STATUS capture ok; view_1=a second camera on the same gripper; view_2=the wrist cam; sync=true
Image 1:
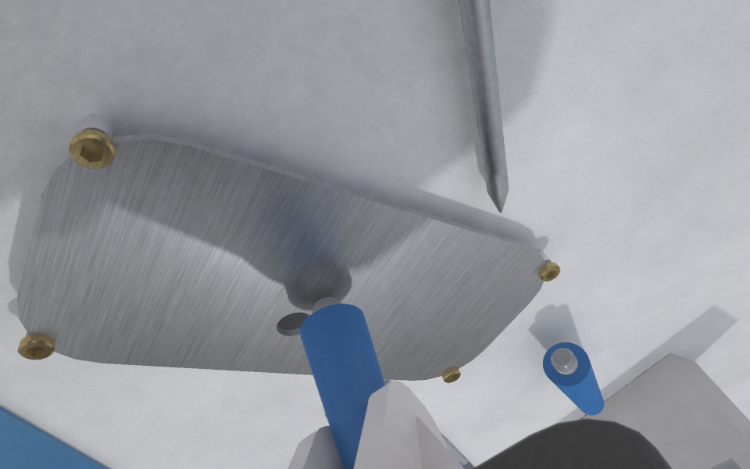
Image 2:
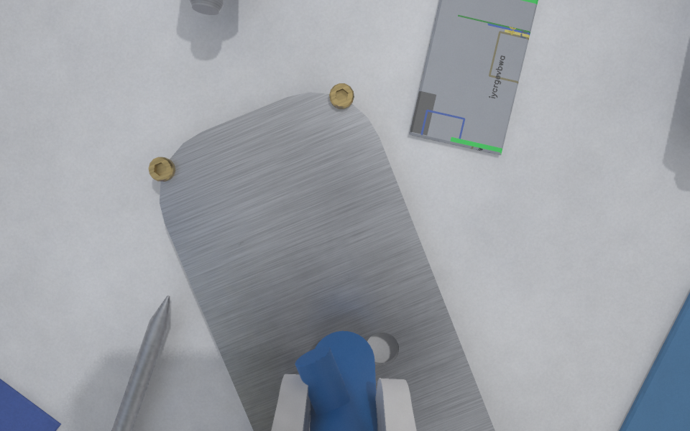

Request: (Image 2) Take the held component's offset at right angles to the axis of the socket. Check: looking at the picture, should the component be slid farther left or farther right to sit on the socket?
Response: Farther right

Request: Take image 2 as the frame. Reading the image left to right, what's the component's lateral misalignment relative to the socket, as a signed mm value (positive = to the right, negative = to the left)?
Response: -11 mm

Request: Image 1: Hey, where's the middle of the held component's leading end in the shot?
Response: x=326, y=305

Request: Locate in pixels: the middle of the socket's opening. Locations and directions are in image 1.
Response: x=294, y=324

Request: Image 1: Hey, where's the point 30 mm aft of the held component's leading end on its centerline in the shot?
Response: x=359, y=410

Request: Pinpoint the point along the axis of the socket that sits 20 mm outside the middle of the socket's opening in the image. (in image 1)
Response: x=310, y=390

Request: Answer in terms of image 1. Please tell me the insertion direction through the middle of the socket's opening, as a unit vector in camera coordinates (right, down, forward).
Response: [-0.31, -0.65, 0.70]

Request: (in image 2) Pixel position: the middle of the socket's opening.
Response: x=382, y=349

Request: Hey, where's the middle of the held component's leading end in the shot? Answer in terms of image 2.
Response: x=343, y=352

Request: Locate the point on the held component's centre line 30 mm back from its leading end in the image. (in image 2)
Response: x=343, y=404

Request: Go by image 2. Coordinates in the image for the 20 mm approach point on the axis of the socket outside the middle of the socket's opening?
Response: x=389, y=379

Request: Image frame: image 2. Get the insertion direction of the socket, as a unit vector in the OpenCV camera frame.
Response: [-0.01, -0.06, 1.00]

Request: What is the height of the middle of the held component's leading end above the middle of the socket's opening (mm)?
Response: 2 mm

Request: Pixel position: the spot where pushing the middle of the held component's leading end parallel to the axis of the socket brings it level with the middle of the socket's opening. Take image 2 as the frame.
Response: x=343, y=350

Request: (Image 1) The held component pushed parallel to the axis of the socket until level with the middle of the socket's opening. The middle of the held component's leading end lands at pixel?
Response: x=324, y=300

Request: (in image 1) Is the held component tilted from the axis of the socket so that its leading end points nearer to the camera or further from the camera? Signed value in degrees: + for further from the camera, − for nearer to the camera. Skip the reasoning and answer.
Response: 0
